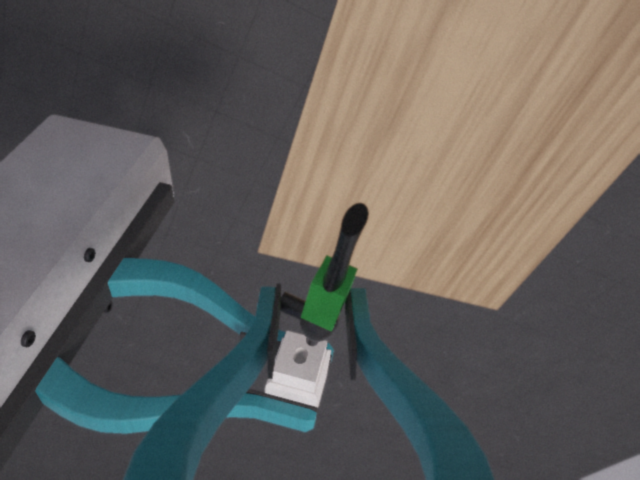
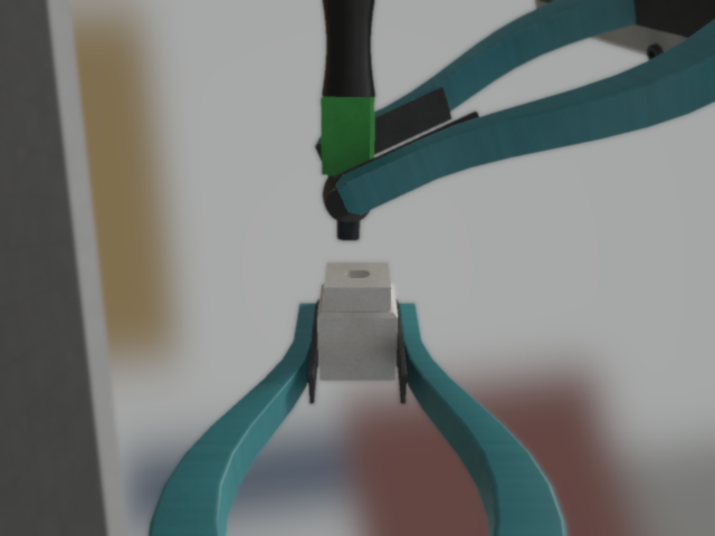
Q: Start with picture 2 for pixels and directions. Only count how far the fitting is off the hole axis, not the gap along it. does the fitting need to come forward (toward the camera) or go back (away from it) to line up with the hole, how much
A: forward, 2.7 mm
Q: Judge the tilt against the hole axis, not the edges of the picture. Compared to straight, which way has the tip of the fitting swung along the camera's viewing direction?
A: Toward the camera
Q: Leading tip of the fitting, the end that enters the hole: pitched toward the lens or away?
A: Toward the lens
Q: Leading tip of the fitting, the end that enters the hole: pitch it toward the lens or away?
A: Away
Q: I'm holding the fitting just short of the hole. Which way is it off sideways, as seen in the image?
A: Left.
